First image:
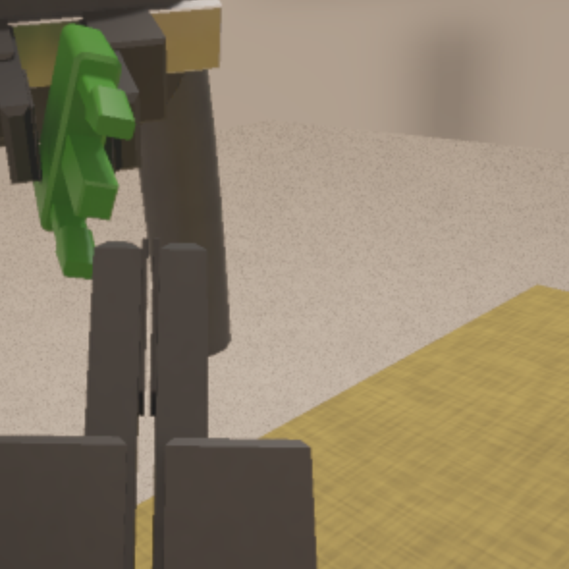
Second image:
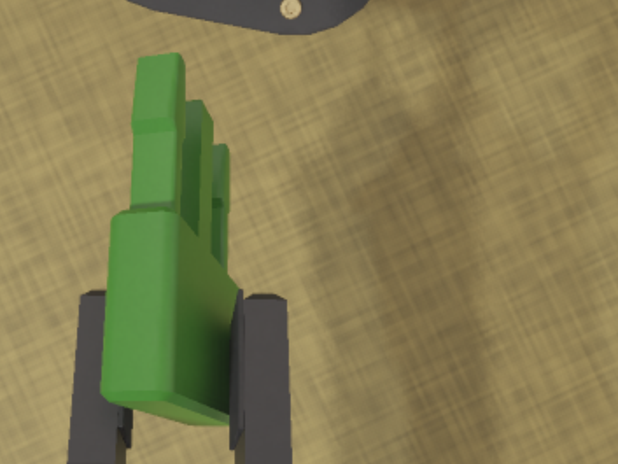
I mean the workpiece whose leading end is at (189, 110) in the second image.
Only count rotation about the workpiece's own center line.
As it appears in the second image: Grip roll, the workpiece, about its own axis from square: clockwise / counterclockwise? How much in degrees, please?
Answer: 17 deg counterclockwise
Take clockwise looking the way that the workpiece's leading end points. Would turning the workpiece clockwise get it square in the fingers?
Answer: yes
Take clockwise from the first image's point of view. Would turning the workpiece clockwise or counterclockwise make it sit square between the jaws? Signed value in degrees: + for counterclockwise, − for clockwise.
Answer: 17
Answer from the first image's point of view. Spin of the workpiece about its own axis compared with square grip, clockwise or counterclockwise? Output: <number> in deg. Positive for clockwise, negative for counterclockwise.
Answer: 17
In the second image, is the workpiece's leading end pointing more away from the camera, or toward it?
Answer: away
